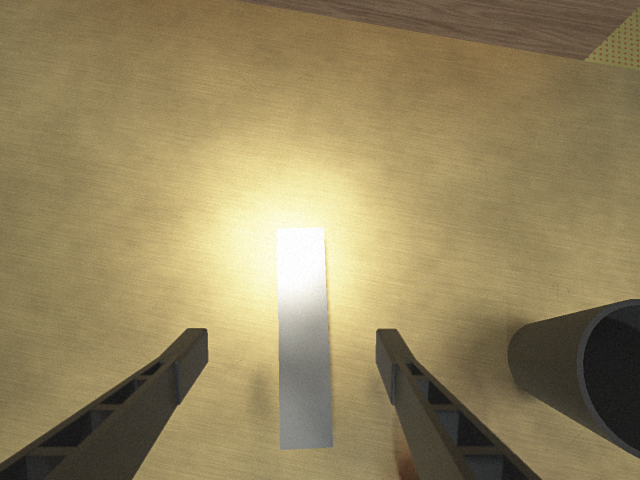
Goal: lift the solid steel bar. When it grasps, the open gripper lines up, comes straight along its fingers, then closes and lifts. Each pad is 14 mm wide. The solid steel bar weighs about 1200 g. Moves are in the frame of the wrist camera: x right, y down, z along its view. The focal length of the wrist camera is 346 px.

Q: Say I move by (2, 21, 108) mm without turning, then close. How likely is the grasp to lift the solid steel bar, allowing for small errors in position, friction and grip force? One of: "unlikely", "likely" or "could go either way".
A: likely

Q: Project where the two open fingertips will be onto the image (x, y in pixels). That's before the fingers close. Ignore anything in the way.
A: (257, 330) and (355, 330)

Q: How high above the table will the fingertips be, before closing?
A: 18 mm

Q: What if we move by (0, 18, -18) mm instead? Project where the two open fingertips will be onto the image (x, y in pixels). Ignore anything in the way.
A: (194, 403) and (382, 403)

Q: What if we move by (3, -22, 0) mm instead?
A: (214, 295) and (381, 296)

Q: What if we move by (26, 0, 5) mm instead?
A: (268, 342) and (429, 342)

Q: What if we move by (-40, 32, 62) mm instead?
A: (176, 365) and (295, 366)

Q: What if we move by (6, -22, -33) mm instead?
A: (195, 311) and (407, 312)

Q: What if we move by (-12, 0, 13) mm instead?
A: (191, 337) and (346, 337)

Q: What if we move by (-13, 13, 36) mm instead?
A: (206, 349) and (342, 349)

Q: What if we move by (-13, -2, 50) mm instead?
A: (214, 315) and (340, 316)
